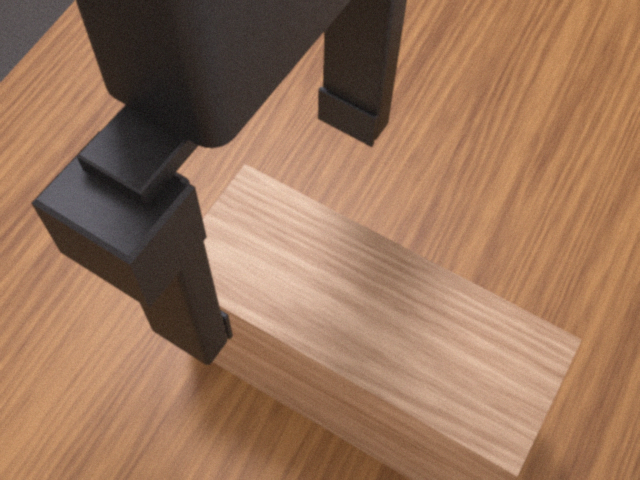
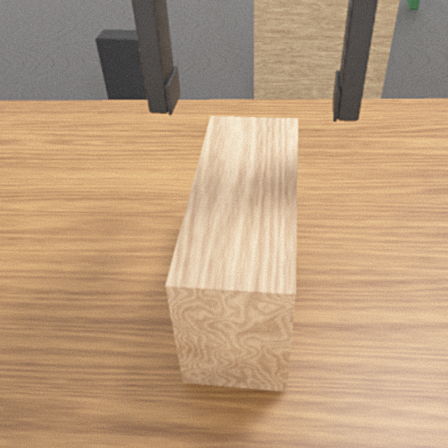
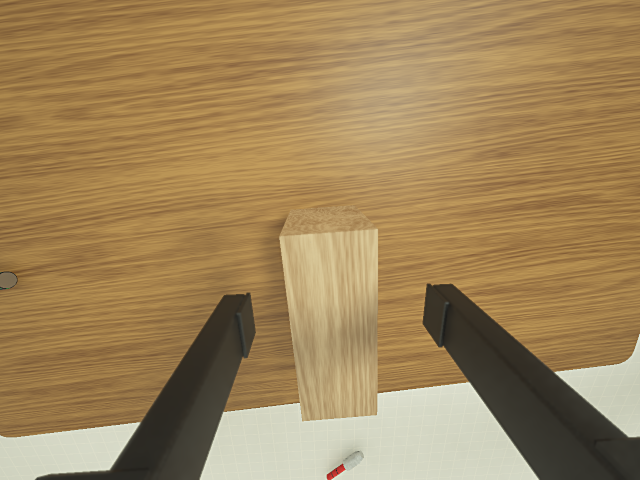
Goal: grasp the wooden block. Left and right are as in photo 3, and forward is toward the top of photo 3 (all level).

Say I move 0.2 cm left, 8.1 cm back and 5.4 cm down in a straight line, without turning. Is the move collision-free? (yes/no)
yes
